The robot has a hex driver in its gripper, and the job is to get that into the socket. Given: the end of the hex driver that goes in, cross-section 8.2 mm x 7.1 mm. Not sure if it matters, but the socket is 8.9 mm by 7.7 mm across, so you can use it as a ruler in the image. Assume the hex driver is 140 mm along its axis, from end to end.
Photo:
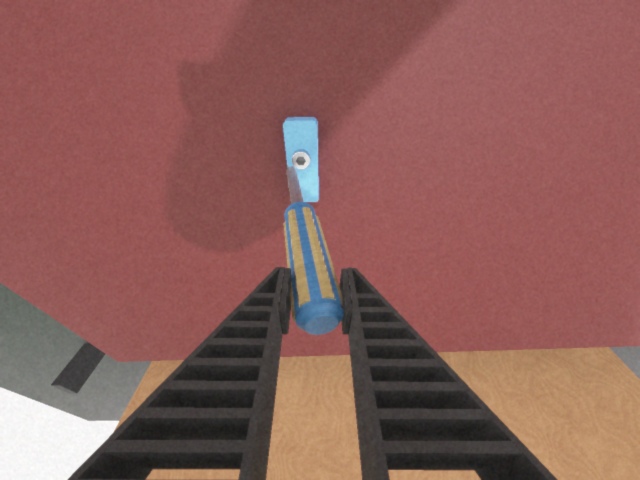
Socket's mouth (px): (300, 161)
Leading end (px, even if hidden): (291, 170)
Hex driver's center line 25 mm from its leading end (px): (293, 183)
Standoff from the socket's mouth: 7.8 mm
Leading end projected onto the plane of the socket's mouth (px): (292, 166)
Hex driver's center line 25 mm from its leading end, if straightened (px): (287, 184)
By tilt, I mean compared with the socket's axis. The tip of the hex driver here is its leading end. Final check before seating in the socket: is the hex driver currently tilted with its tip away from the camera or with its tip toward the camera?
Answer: It is tilted with its tip 3° away from the camera.
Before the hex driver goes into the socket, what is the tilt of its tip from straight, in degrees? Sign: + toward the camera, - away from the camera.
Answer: -3°
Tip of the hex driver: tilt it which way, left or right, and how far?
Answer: 10° to the right
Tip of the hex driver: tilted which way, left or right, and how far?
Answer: 10° to the left
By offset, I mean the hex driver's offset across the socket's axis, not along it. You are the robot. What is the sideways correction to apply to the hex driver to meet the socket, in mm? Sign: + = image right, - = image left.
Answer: +6.1 mm
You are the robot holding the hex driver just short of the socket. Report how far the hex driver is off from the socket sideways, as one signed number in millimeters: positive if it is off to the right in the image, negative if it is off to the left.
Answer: -6.1 mm
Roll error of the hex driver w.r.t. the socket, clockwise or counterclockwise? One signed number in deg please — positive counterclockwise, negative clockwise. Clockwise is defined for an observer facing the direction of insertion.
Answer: -2
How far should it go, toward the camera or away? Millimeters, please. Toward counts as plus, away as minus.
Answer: +6.7 mm
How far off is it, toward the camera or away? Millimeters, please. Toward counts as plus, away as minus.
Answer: -6.7 mm
